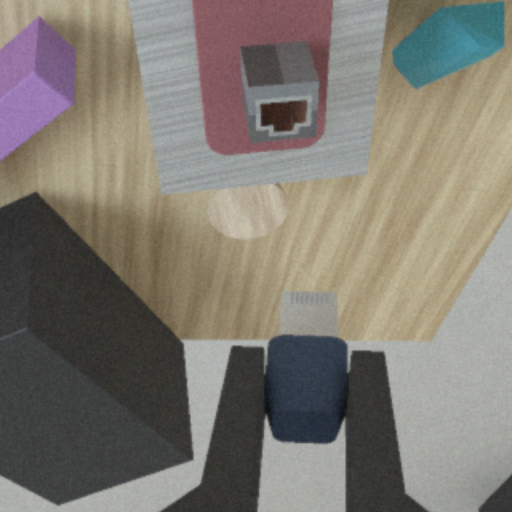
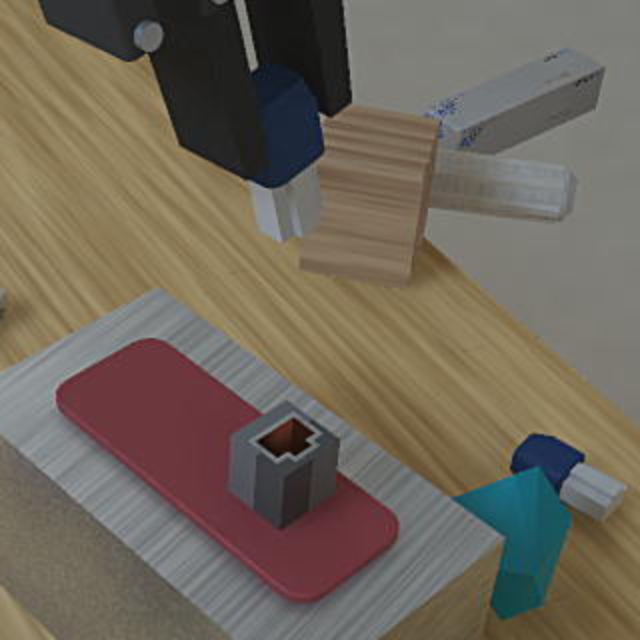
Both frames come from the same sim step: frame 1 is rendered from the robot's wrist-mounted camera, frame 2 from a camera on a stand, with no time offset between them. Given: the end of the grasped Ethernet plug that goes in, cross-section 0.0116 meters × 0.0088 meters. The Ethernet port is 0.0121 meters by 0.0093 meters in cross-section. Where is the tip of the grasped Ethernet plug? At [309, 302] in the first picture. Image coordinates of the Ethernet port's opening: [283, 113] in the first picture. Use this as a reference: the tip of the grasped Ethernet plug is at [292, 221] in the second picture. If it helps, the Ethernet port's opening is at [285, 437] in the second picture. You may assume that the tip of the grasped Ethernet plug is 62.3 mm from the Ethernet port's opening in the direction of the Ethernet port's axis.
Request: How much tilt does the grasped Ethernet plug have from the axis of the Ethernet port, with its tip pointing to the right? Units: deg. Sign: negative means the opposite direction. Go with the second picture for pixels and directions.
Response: 12
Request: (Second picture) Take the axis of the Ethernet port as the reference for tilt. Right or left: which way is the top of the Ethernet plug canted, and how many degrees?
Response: Left, 12 degrees
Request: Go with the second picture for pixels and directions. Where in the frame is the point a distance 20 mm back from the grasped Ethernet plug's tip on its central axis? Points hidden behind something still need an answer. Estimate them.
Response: [275, 139]
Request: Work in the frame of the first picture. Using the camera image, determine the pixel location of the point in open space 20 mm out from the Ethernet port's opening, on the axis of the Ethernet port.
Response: [296, 164]
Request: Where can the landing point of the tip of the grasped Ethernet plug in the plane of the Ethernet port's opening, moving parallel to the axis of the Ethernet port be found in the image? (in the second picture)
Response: [275, 447]
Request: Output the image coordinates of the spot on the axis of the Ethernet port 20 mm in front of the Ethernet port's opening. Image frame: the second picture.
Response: [290, 371]
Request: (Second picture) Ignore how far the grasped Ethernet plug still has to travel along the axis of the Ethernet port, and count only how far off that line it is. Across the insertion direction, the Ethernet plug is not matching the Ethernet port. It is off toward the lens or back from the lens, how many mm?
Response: Toward the lens, 3.5 mm.
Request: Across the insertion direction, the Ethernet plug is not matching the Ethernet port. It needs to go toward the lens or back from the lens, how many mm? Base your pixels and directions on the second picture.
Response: Back from the lens, 3.5 mm.
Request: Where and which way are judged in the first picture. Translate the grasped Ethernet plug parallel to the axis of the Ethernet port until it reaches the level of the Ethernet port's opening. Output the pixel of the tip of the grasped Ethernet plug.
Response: [268, 117]
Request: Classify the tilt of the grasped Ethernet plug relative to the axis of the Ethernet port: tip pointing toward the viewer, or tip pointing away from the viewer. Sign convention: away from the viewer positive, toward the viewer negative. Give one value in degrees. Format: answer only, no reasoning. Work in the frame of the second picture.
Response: 4
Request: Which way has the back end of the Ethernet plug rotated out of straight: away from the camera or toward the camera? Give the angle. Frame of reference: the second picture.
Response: Toward the camera, 4°
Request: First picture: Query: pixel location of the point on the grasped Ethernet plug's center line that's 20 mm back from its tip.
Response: [306, 375]
